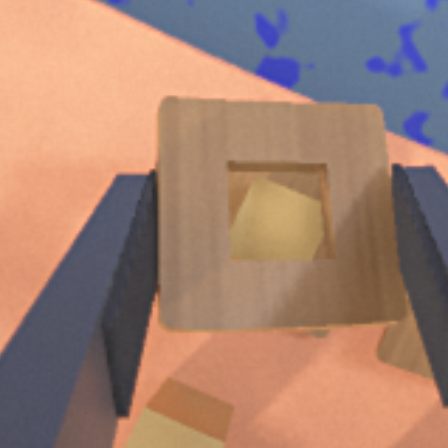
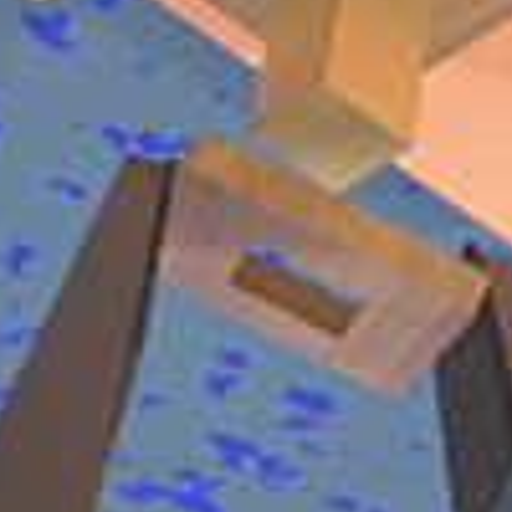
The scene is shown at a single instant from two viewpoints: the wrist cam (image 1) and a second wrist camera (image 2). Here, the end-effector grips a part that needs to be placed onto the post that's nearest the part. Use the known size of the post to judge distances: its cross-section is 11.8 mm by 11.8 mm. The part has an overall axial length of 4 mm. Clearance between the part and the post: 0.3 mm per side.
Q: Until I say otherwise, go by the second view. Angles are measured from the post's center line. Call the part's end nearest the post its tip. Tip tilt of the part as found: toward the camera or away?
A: As found, the tip is tilted 11° toward the camera.
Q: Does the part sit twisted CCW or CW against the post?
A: It sits twisted 26° CCW.
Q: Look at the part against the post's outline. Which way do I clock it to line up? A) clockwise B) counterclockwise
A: A
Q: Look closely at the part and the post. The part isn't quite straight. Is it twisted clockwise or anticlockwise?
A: anticlockwise
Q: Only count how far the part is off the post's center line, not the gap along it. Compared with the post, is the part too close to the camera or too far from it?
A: Too far
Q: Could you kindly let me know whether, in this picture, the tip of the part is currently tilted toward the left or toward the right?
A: The tip is tilted toward the right.
